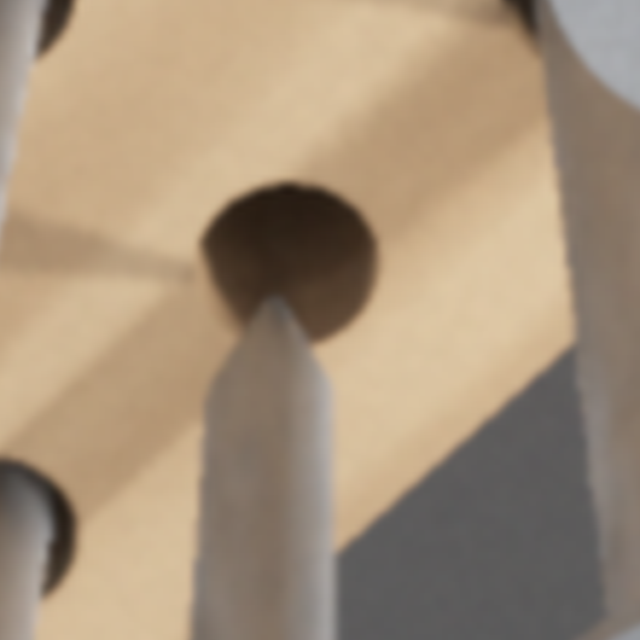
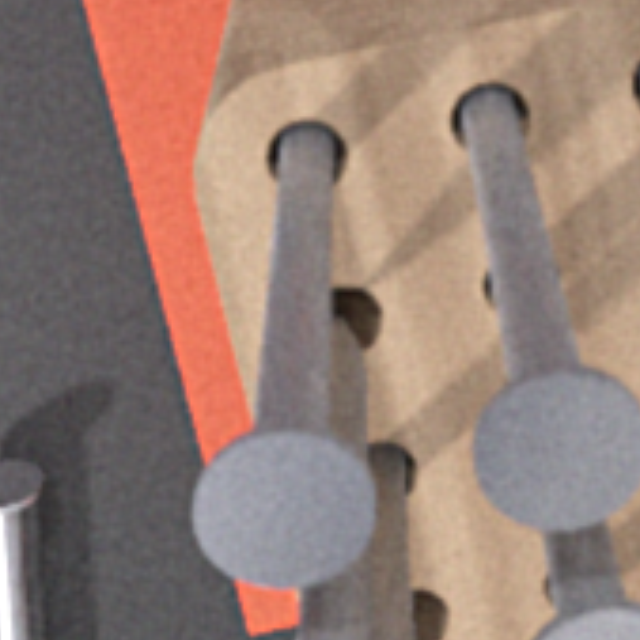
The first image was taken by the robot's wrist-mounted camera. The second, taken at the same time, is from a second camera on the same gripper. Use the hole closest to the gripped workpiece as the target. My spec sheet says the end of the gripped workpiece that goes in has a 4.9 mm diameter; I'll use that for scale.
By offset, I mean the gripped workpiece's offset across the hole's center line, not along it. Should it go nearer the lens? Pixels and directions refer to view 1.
Yes
